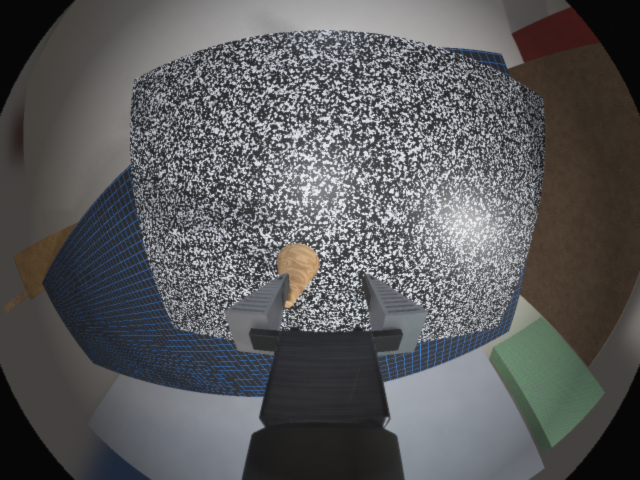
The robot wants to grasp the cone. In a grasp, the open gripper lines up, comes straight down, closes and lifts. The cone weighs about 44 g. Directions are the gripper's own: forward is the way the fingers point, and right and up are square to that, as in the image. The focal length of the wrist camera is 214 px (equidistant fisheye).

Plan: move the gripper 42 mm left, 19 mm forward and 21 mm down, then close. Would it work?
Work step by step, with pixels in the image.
Open fingertips: (253, 287) and (315, 289)
Their height above the table: 64 mm
Way in: clear.
The fingers overlap it by 19 mm from their tips.
Width at the pads: 17 mm
Once gripped, the pads press on it about 15° from head-on.
Weight: about 44 g
Center of mass: (295, 272), 3 mm horizontally from the middle of where it's gripped
The pads can hold that.
Answer: Yes.

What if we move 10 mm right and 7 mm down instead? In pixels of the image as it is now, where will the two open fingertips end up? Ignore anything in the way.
(300, 287) and (373, 287)

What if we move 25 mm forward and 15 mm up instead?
(292, 252) and (360, 252)

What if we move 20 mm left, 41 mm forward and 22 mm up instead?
(274, 239) and (337, 239)

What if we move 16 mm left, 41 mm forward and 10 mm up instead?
(279, 250) and (342, 250)

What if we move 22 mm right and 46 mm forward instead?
(316, 257) and (376, 257)

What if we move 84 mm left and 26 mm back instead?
(191, 290) and (257, 296)

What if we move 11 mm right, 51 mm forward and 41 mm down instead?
(308, 287) and (362, 287)

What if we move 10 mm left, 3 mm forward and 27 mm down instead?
(281, 303) and (349, 304)
